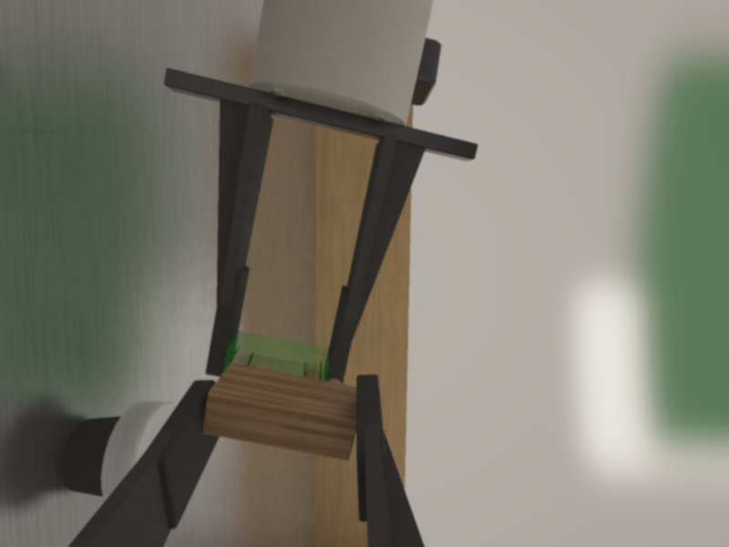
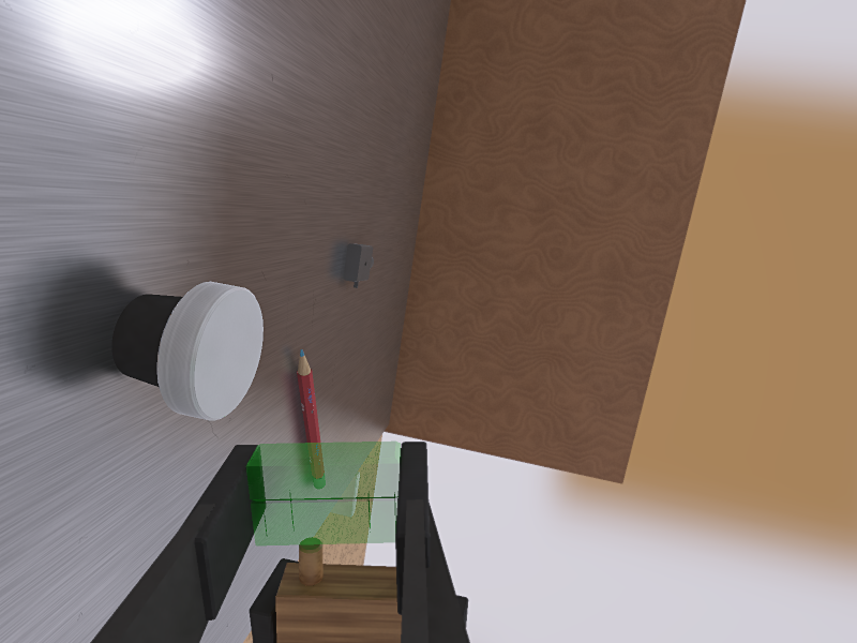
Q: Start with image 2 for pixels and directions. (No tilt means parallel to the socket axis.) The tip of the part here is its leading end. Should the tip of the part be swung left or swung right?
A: It should be swung left.
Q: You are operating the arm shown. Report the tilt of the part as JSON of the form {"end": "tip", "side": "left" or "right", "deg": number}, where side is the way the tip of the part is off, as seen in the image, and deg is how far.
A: {"end": "tip", "side": "right", "deg": 4}
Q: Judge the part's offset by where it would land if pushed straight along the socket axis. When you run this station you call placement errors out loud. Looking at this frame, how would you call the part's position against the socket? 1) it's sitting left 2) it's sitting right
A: 2
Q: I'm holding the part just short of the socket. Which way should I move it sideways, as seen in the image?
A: Left.
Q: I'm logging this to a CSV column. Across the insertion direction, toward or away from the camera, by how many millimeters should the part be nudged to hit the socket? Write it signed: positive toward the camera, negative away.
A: -1
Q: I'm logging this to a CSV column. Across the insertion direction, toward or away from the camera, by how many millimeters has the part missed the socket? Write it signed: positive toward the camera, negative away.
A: 1
